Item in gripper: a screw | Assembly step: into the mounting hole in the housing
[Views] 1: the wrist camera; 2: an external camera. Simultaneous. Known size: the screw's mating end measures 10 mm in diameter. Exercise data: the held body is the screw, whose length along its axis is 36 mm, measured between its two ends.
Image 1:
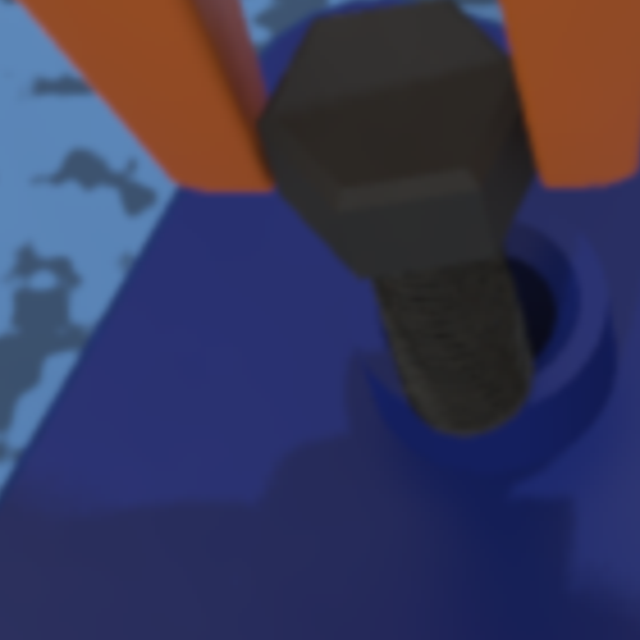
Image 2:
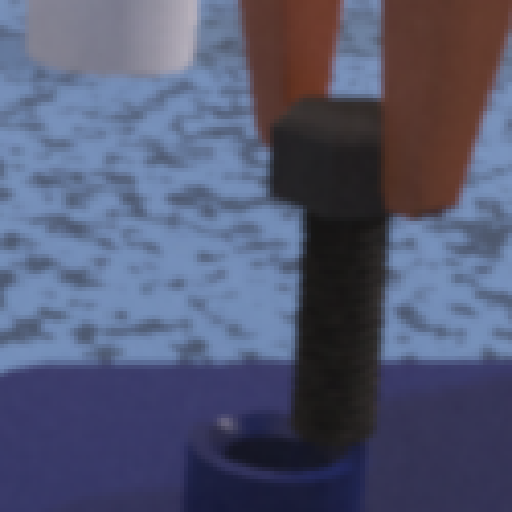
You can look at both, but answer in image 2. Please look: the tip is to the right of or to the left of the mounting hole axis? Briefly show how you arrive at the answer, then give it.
Tip at (332, 429), mounting hole at (277, 441)
Gap along the axis ≈ 0.3 mm
Pushed straight in, it lands at (332, 431)
Its miss has a component of 53.2 px to the right
Scale that way ≈ 9.1 px/mm
Offset = 53.2 / 9.1 = 5.8 mm
Answer: Right
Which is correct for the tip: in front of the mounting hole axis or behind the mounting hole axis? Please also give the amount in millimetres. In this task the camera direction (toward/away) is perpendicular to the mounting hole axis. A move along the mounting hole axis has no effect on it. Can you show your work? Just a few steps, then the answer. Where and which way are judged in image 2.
Image 2: tip at (332, 429), mounting hole at (277, 441)
Image 1: tip at (469, 382), mounting hole at (479, 303)
Let g be the gap along the axis, d the offset away from image 2's camera, and s the offset to the right in image 2
s ≈ 5.8 mm
In image 2 it looks 1.9 mm out along the axis: 0.91 g + 0.41 d - 0.01 s = 1.9
In image 1 it looks -5.6 mm out along the axis: 0.51 g - 0.67 d - 0.53 s = -5.6
Solving: g = 0.3 mm, d = 4.0 mm
Answer: Behind, 4.0 mm
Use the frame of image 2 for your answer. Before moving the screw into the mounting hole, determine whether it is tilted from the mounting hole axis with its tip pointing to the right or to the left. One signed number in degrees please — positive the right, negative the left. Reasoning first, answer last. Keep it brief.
Tip at (332, 429)
30 mm back along its center line: (350, 171)
If it were straight, that would be at (356, 169)
The difference has a component of 6.8 px to the left
At about 9.34 px/mm, that's 6.8 / 9.34 = 0.7 mm
Its upper end leans asin(0.7 / 30) = 1° that way, so its tip points to the right
Answer: 1
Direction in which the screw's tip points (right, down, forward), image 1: [0.00, 0.49, 0.87]
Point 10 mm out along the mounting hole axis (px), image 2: (285, 355)
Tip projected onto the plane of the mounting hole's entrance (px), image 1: (469, 384)
